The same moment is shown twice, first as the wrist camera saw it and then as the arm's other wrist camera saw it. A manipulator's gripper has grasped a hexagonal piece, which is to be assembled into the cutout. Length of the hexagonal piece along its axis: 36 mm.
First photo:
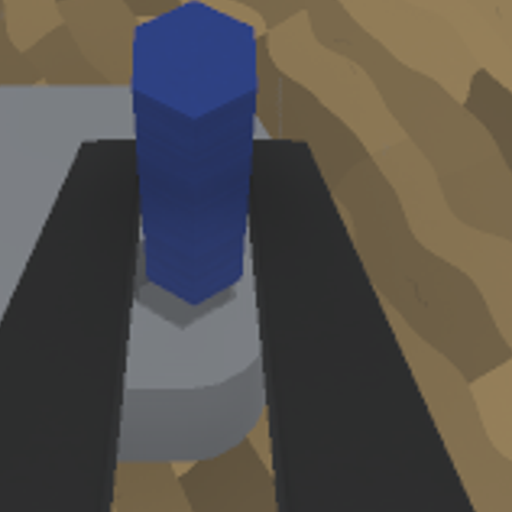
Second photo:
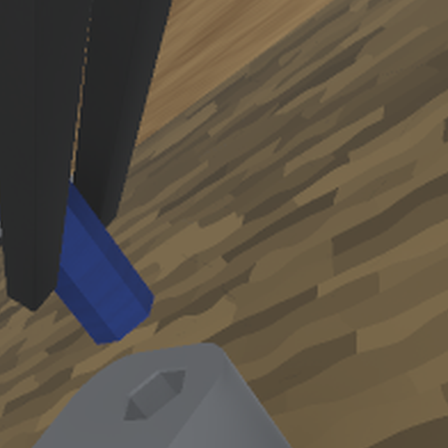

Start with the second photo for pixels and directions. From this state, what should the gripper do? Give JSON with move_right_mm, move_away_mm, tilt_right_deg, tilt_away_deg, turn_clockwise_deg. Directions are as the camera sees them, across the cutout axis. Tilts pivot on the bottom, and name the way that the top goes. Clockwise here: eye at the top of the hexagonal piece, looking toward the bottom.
{"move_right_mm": -3.5, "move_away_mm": 2.9, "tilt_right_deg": 0, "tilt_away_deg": 0, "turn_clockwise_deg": 0}
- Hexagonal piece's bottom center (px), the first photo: (194, 252)
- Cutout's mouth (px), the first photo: (182, 268)
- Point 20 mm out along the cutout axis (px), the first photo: (180, 188)
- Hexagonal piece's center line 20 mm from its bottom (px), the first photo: (194, 158)
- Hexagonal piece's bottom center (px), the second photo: (125, 320)
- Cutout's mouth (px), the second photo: (153, 393)
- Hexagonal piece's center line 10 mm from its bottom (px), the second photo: (87, 270)
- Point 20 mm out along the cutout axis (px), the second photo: (82, 302)
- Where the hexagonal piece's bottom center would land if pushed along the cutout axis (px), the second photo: (175, 385)
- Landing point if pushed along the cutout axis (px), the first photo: (194, 305)
